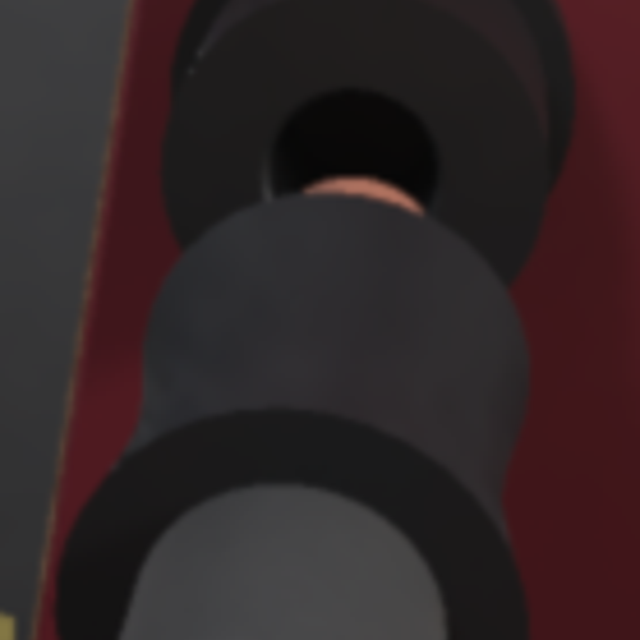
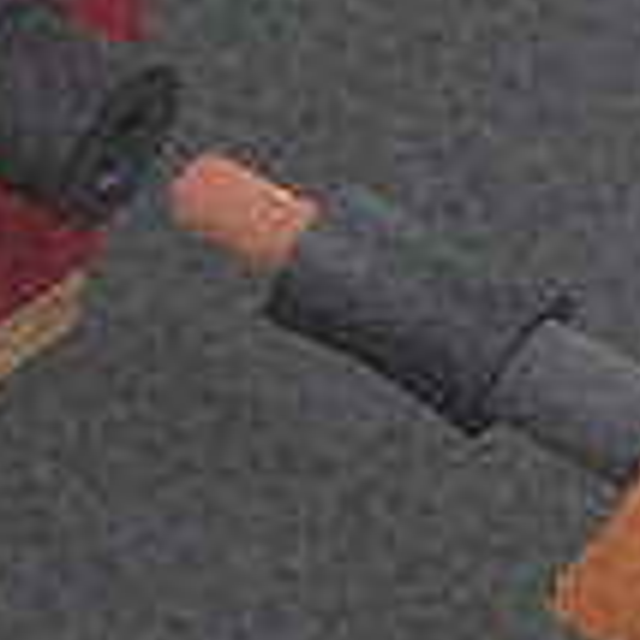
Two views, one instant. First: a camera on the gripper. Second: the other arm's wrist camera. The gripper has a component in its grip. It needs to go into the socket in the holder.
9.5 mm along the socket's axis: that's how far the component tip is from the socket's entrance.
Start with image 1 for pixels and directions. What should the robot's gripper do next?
Swing the component's tail end 3° toward the viewer, pivoting on its tip. Move the component 1.2 mm to the left and 1.4 mm toward the viewer. Then push it straight in.
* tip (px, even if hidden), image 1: (356, 247)
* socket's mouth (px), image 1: (351, 176)
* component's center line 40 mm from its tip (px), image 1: (297, 572)
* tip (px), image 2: (187, 184)
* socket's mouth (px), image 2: (120, 147)
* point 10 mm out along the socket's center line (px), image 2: (187, 180)
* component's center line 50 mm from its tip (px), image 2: (564, 390)
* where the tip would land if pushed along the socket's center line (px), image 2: (124, 153)
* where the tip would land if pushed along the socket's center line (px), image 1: (366, 201)
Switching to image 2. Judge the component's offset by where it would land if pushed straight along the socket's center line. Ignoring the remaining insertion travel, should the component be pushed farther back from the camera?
No.
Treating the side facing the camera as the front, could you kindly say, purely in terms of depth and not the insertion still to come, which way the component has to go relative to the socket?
Toward the front
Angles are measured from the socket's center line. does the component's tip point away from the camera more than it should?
no
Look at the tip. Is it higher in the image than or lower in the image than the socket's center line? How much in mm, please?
lower, 0.4 mm
